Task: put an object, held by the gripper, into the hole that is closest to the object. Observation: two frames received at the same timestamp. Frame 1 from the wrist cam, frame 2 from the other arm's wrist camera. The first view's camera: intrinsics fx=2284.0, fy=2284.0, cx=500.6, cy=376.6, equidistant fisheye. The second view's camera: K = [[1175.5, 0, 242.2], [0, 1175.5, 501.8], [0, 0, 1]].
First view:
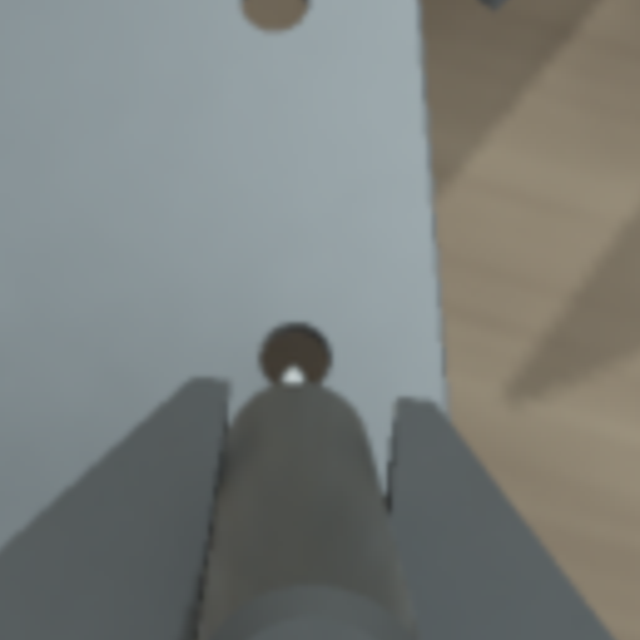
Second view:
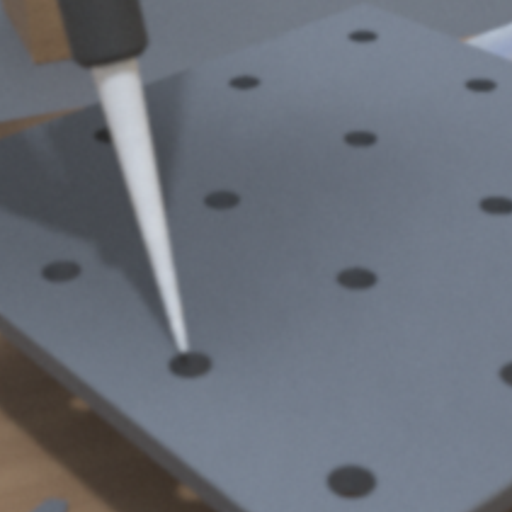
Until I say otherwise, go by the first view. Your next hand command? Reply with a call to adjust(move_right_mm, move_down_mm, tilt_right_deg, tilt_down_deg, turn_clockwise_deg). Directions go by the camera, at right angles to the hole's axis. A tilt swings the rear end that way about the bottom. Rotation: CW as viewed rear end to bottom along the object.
adjust(0.2, -1.7, 0, -17, 0)
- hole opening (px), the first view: x=295, y=358
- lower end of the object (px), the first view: x=293, y=376
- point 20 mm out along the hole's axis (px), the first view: x=298, y=306
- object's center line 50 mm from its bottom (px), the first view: x=299, y=489
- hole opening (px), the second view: x=190, y=364
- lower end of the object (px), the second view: x=183, y=349
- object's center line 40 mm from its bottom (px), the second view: x=105, y=28
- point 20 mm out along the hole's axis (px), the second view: x=180, y=229
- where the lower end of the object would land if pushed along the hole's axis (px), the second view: x=184, y=358
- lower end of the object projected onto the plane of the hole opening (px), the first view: x=293, y=379
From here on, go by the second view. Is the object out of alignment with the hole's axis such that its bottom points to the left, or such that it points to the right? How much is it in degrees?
right, 9°
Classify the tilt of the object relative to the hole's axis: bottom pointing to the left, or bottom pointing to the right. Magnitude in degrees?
right, 9°
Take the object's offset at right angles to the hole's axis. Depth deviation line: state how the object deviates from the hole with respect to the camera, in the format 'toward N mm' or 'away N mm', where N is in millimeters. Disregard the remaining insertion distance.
away 2 mm
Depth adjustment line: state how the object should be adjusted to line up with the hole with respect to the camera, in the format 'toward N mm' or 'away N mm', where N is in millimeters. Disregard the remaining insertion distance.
toward 2 mm
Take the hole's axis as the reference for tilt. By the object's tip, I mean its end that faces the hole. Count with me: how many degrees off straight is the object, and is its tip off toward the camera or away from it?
15 degrees, toward the camera.
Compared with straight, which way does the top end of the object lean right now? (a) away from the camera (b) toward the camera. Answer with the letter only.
a
